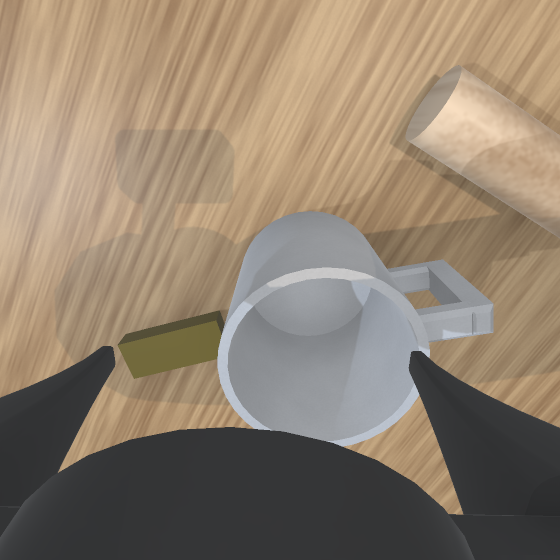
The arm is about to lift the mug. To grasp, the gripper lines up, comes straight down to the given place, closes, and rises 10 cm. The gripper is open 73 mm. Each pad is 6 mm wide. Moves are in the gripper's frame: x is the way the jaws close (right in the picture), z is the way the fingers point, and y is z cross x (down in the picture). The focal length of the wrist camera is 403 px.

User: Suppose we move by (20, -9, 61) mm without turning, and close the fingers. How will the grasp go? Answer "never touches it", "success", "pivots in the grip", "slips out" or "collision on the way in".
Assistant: slips out

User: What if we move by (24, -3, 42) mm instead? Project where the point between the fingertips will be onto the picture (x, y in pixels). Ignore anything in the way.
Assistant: (339, 284)

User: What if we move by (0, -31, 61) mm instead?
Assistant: (270, 190)

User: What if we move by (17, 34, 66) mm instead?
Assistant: (309, 342)

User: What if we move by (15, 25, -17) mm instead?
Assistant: (322, 493)

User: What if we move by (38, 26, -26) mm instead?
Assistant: (439, 534)

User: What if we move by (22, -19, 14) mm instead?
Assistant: (348, 268)
